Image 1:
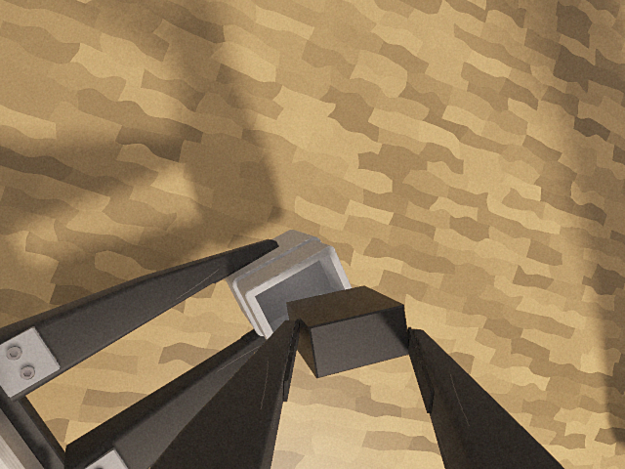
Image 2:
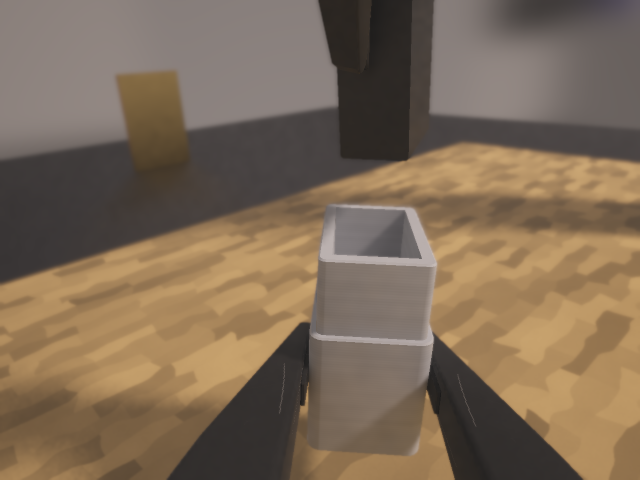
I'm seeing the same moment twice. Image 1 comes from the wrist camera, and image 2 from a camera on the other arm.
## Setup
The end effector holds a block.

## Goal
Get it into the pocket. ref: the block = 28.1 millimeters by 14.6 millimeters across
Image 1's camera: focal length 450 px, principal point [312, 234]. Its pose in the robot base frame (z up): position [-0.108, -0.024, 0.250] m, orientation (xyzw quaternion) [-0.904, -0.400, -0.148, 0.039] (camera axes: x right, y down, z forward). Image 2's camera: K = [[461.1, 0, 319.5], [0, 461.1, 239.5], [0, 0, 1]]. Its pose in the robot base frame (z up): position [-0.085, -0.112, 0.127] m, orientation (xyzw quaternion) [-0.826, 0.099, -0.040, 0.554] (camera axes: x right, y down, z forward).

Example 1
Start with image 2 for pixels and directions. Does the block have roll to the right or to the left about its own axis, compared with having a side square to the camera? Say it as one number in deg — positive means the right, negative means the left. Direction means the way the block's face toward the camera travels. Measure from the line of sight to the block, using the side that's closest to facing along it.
-13
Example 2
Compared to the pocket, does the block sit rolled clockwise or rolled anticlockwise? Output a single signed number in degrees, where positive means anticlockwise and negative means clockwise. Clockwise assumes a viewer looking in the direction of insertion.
-17
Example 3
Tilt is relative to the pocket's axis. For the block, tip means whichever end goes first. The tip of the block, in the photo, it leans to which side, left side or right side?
right
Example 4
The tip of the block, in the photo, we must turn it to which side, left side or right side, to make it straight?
left
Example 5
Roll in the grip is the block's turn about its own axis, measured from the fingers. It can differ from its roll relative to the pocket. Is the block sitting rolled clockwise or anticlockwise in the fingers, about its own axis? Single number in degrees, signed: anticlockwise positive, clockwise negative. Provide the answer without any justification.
13
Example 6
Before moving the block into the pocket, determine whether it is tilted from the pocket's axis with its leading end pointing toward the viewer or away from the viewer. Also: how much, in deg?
away, 4°
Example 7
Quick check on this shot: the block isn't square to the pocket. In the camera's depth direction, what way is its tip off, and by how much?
Away from the camera, 4°
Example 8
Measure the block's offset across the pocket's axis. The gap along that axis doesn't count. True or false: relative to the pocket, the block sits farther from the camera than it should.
True
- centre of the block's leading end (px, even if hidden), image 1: [328, 313]
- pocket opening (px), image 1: [303, 296]
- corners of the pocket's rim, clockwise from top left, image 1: [254, 296], [329, 254], [348, 296], [276, 339]
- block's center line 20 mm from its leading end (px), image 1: [347, 329]
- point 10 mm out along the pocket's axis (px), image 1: [311, 303]
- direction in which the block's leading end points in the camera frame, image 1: [-0.24, -0.06, 0.97]
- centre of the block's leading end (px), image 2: [388, 143]
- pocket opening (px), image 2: [373, 229]
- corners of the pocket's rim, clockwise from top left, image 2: [336, 207], [405, 210], [422, 258], [332, 254]
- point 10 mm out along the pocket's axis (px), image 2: [376, 190]
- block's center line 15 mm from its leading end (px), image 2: [388, 76]
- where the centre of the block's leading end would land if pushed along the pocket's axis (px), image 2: [381, 227]
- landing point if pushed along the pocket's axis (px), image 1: [308, 299]
